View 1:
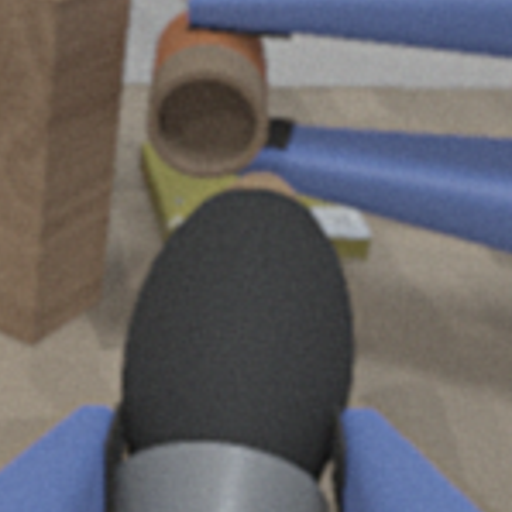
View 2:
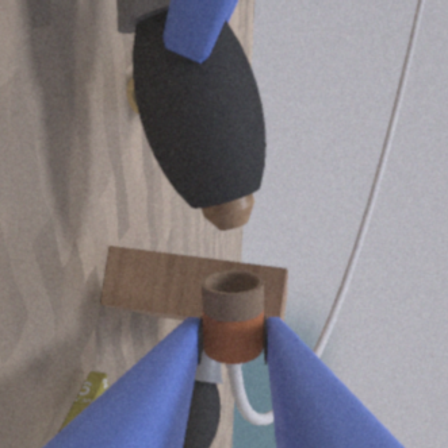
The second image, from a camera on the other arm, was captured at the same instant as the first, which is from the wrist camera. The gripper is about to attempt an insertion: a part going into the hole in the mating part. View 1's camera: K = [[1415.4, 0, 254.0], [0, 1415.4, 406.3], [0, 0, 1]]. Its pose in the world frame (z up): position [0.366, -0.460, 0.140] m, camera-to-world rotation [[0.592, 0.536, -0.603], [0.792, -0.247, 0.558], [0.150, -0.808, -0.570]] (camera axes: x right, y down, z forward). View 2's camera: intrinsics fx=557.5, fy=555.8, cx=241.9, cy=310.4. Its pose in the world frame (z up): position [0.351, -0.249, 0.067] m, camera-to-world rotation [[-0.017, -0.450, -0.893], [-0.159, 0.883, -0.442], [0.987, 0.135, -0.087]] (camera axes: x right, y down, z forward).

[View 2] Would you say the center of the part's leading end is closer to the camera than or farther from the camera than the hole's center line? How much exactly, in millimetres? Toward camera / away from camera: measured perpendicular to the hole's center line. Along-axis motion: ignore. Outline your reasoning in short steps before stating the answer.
View 2: tip at (233, 225), hole at (232, 281)
View 1: tip at (262, 192), hole at (206, 126)
Let g be the gap along the axis, d the offset away from view 2's camera, and s the offset to the right in view 2
s ≈ 0.4 mm
In view 2 it looks 15.3 mm out along the axis: 0.92 g + 0.4 d = 15.3
In view 1 it looks 8.8 mm across the axis (right is positive): -1.0 d - 0.09 s = 8.8
Solving: g = 20.5 mm, d = -8.8 mm
So: Closer, 8.8 mm

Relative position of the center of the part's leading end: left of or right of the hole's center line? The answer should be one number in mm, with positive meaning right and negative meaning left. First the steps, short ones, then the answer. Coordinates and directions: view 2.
Tip at (233, 225), hole at (232, 281)
Gap along the axis ≈ 20.5 mm
Pushed straight in, it lands at (234, 293)
Its miss has a component of 1.3 px right
Scale that way ≈ 3.38 px/mm
Offset = 1.3 / 3.38 = 0.4 mm
So: 0.4

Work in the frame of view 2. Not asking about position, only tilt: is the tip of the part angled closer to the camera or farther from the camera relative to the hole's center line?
Closer

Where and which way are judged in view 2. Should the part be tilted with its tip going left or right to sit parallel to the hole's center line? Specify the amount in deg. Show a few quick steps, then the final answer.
Tip at (233, 225)
30 mm back along its center line: (201, 113)
If it were straight, that would be at (232, 109)
The difference has a component of 31.5 px left
At about 3.98 px/mm, that's 31.5 / 3.98 = 7.9 mm
Its tail end leans asin(7.9 / 30) = 15° that way, so its tip points right
So: Left, 15°
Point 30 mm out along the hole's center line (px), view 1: (199, 230)
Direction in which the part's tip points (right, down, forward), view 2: [0.27, 0.90, 0.34]
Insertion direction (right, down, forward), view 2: [0.00, 0.89, 0.45]
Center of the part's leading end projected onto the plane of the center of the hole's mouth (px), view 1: (262, 124)
